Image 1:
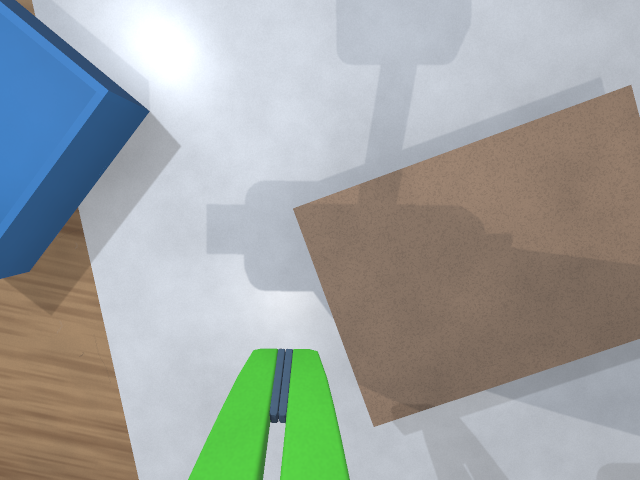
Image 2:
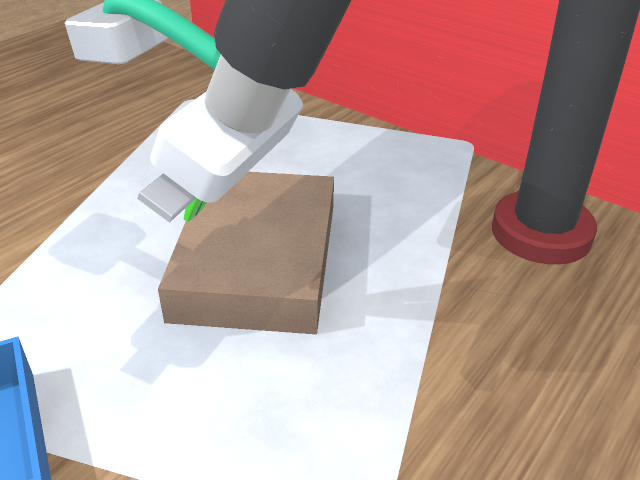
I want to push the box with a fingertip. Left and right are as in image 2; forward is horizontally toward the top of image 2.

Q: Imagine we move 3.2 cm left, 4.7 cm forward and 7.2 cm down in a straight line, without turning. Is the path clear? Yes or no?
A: Yes
